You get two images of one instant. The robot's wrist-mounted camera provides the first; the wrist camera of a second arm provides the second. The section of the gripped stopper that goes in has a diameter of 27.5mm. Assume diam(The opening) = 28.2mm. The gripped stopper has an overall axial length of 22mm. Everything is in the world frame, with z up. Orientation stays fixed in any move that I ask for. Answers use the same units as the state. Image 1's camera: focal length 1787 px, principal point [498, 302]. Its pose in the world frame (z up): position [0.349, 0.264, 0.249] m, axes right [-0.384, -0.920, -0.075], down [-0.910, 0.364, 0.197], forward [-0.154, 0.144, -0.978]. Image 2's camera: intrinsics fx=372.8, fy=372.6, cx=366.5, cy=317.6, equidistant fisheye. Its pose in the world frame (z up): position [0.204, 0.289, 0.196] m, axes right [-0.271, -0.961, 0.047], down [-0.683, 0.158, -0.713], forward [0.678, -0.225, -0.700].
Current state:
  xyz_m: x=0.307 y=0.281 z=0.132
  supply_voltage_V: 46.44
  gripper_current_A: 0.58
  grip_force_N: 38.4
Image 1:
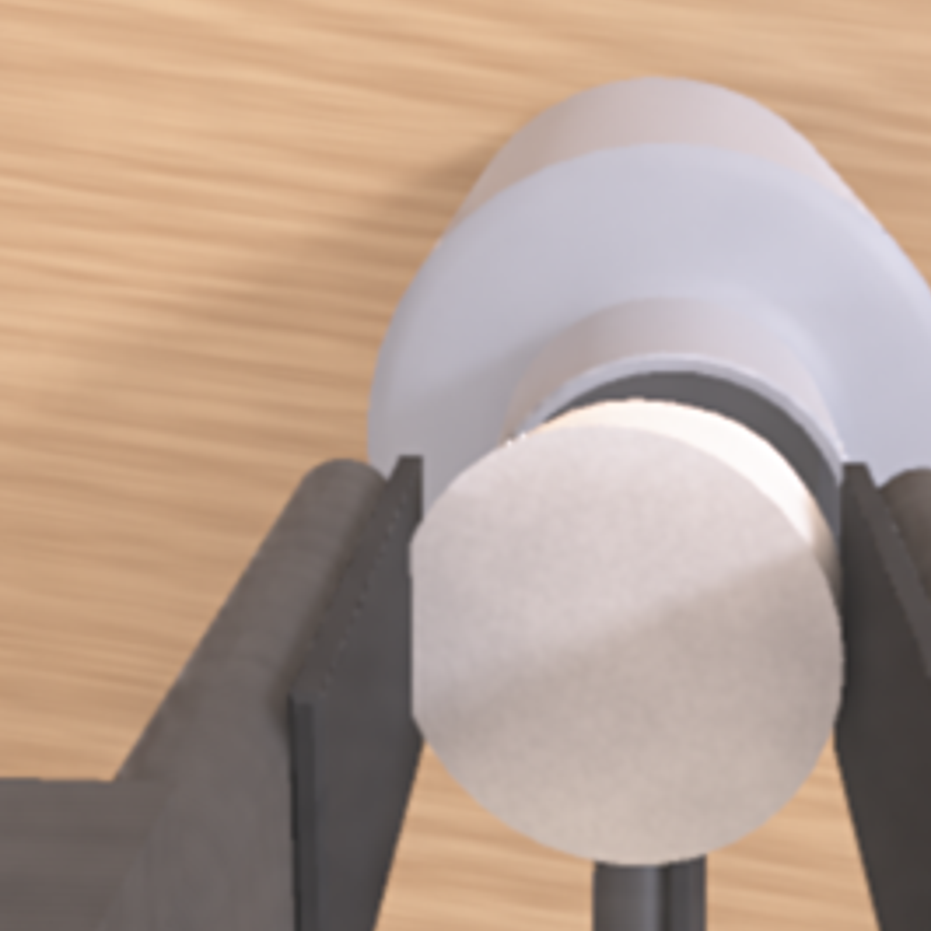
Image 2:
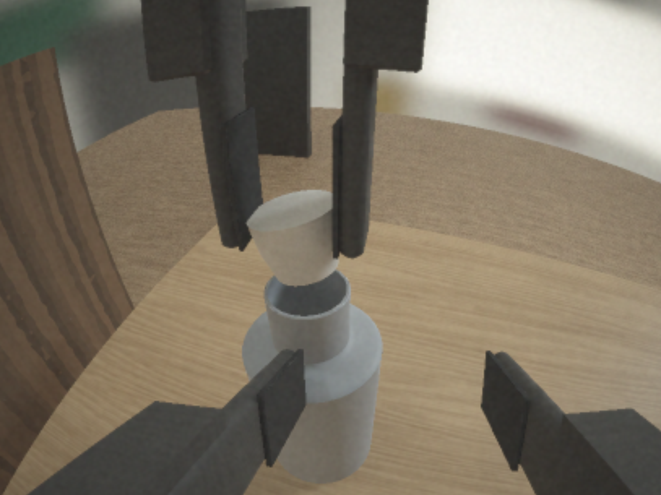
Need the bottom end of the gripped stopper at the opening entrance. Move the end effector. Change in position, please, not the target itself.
x=-0.002 y=0.001 z=-0.008
